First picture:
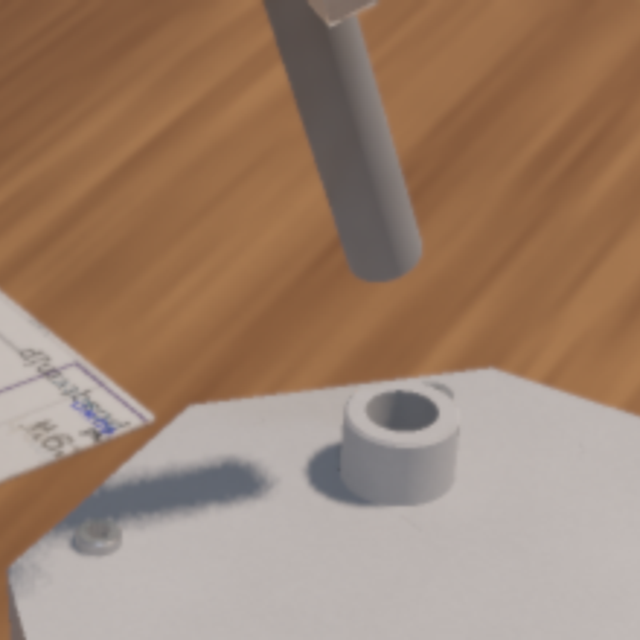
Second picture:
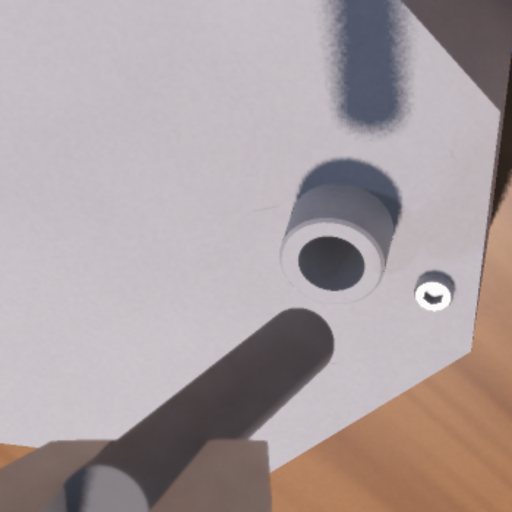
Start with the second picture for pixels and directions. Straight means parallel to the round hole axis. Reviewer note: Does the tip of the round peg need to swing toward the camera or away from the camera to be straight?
The tip needs to swing 18° toward the camera.
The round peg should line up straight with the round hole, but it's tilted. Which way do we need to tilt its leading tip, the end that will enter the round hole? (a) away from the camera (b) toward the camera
b
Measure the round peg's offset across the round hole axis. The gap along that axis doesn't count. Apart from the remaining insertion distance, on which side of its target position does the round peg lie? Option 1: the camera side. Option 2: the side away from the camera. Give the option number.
1
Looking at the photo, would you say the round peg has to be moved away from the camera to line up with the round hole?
Yes
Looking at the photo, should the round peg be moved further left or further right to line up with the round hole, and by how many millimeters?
Further right, 0.9 mm
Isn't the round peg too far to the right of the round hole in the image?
No
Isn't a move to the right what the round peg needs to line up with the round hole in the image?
Yes
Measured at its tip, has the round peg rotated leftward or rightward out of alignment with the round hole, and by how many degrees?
Rightward, 13°
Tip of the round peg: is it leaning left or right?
Right.
